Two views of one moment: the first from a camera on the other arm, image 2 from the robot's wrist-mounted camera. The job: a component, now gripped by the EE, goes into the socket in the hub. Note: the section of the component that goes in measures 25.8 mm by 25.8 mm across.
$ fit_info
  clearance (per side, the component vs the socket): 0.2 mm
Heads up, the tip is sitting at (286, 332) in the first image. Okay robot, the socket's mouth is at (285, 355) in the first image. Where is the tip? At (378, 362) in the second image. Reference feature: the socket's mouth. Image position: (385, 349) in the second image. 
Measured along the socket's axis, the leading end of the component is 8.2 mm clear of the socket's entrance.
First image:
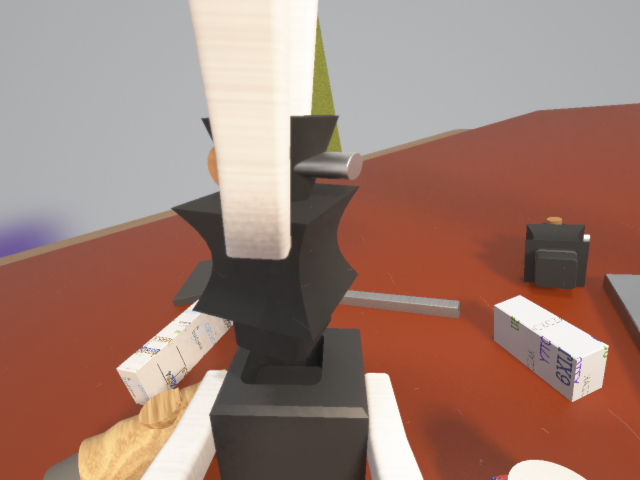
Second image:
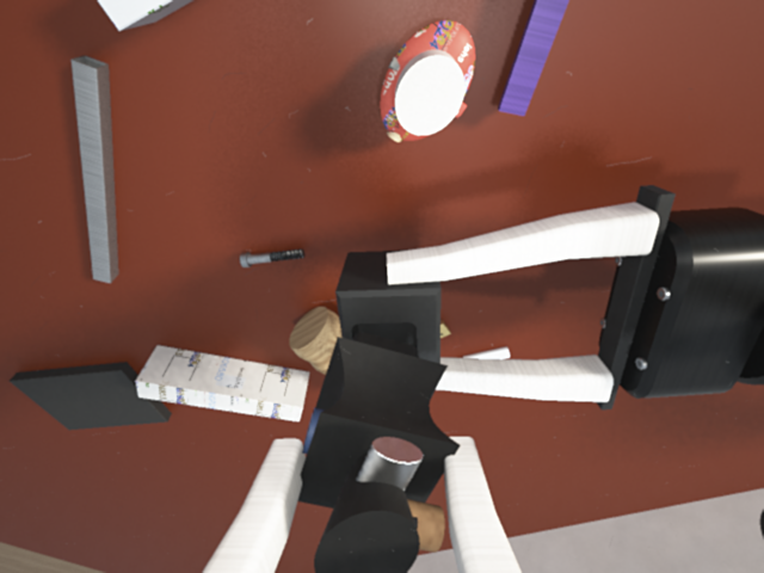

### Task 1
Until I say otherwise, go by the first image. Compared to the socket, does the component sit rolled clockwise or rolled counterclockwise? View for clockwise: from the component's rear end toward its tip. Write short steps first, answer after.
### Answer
Across its tip, its midline runs from (256, 324) to (318, 340)
Matched to the socket, that would run from (251, 332) to (321, 332)
So it's rolled about 21° clockwise
Answer: clockwise
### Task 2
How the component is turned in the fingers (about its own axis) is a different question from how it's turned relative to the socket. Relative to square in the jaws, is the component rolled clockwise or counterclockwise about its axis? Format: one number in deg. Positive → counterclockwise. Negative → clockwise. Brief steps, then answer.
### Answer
Across its tip, its midline runs from (256, 324) to (318, 340)
Square in the fingers, that would run from (251, 332) to (321, 332)
So it's rolled about 21° clockwise
Answer: -21
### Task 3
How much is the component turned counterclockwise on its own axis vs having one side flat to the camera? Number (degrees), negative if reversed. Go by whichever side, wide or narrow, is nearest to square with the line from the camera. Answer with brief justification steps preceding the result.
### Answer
Across its tip, its midline runs from (256, 324) to (318, 340)
Square to the camera, that would run from (250, 336) to (320, 327)
So it's rolled about 32° clockwise
Answer: -32
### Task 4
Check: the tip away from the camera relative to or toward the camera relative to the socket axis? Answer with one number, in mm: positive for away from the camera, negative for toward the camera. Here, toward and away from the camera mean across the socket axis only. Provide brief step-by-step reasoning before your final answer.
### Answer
The first image: tip at (286, 332), socket at (285, 355)
The second image: tip at (378, 362), socket at (385, 349)
Let g be the gap along the axis, d the offset away from the first image's camera, and s the offset to the right in the first image
s ≈ 0.6 mm
In the first image it looks 7.7 mm out along the axis: 0.76 g + 0.65 d = 7.7
In the second image it looks -2.2 mm across the axis (right is positive): -0.95 d - 0.3 s = -2.2
Solving: g = 8.3 mm, d = 2.1 mm
Answer: 2.1
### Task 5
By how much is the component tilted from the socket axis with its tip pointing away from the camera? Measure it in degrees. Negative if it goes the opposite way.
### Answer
0
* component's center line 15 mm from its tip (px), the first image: (282, 295)
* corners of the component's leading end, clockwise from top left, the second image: (357, 330), (418, 346), (398, 390), (341, 376)
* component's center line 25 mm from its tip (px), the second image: (375, 410)
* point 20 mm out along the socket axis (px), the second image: (383, 383)
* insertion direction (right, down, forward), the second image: [0.03, -0.48, 0.88]
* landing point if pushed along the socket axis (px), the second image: (380, 349)
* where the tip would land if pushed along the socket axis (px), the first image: (287, 351)
